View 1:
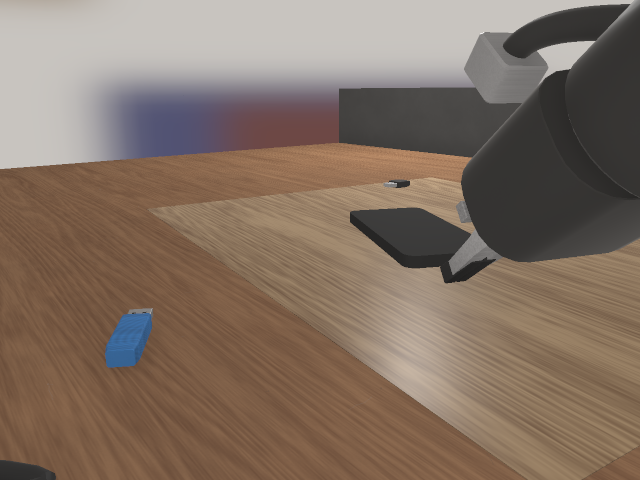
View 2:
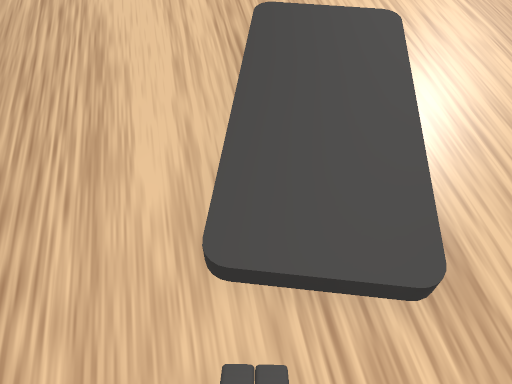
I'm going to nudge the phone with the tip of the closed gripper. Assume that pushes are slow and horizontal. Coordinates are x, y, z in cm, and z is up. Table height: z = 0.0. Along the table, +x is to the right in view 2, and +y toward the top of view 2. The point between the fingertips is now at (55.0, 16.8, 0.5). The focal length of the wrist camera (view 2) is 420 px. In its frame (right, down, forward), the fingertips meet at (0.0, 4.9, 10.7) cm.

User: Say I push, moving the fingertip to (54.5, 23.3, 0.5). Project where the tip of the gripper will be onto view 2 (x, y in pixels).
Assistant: (241, 182)

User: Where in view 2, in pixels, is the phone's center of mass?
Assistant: (323, 112)

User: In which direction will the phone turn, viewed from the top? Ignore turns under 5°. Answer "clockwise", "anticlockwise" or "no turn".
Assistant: clockwise

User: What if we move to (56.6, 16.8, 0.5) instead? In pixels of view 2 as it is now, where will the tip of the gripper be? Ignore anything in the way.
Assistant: (320, 383)
